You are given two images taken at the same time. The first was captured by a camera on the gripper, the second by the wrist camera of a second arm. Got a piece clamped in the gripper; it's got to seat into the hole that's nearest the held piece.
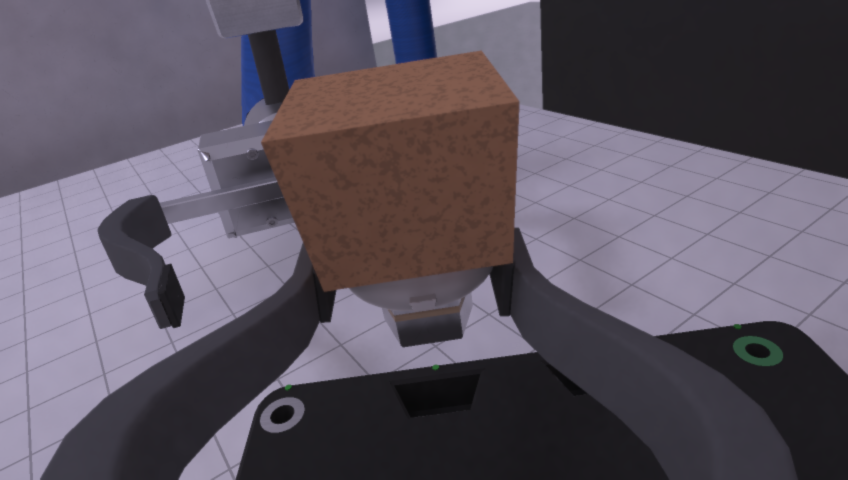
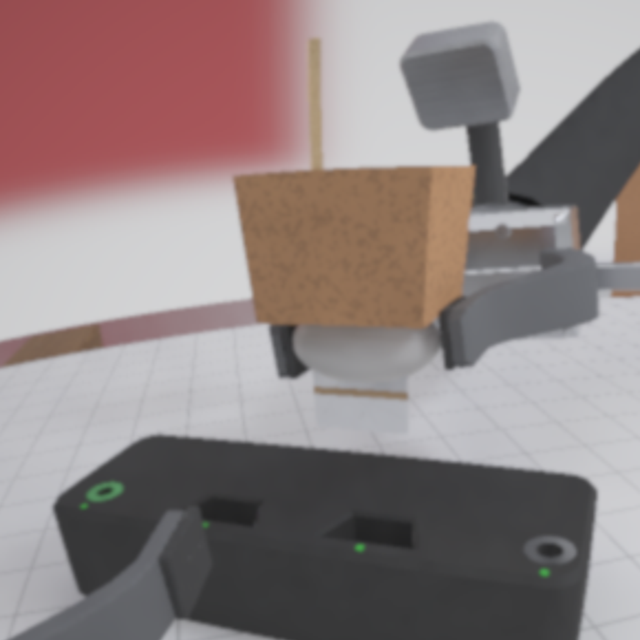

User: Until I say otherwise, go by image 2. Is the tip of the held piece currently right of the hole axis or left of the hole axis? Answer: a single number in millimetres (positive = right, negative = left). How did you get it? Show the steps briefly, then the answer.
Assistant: Bottom at (369, 422), hole at (374, 527)
Gap along the axis ≈ 26.9 mm
Pushed straight in, it lands at (375, 519)
Its miss has a component of 2.0 px right
Scale that way ≈ 3.89 px/mm
Offset = 2.0 / 3.89 = 0.5 mm
So: 0.5
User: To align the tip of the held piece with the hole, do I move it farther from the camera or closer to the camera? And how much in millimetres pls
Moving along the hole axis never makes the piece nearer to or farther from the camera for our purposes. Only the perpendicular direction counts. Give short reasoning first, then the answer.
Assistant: Image 2: bottom at (369, 422), hole at (374, 527)
Image 1: bottom at (430, 328), hole at (438, 393)
Let g be the gap along the axis, d the offset away from image 2's camera, and s the offset to the right in image 2
s ≈ 0.5 mm
In image 2 it looks 25.4 mm out along the axis: 0.86 g + 0.5 d = 25.4
In image 1 it looks 15.6 mm out along the axis: 0.69 g - 0.69 d - 0.23 s = 15.6
Solving: g = 27.0 mm, d = 4.3 mm
So: 4.3 mm closer
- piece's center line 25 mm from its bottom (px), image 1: (415, 244)
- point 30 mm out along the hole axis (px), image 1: (423, 309)
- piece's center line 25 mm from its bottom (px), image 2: (365, 321)
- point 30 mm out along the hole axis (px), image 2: (366, 417)
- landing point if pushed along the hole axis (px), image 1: (443, 404)
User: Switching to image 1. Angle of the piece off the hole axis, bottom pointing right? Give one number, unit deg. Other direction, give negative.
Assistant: 0
